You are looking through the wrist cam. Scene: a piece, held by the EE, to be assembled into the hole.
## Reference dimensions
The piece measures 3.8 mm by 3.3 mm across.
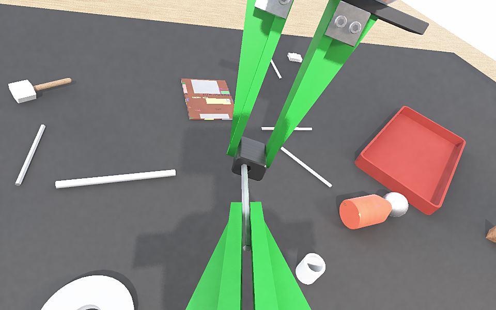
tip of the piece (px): (244,166)
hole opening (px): (247,168)
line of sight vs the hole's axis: 29 deg
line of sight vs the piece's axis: 29 deg
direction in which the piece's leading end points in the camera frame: [-0.03, -0.46, 0.89]
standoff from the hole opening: 0 mm
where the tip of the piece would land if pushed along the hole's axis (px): (244,166)
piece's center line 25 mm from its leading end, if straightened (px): (241,188)
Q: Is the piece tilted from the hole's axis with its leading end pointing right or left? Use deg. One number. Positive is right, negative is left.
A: -4
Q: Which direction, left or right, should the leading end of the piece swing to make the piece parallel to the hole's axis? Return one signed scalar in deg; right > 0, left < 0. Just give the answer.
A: 4
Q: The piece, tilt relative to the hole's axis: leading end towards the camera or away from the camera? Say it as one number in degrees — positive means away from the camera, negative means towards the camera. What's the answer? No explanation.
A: 0
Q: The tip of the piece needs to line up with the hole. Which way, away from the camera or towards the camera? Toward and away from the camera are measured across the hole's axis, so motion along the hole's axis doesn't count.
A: away
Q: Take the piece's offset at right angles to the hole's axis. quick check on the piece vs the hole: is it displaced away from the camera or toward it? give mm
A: toward the camera, 2 mm
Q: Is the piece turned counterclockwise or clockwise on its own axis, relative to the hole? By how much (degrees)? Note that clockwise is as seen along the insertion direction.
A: Unclear from this view: probably between 6 deg clockwise and 37 deg counterclockwise. I'd look again from closer, or from another side.
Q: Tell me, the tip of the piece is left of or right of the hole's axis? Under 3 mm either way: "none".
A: none
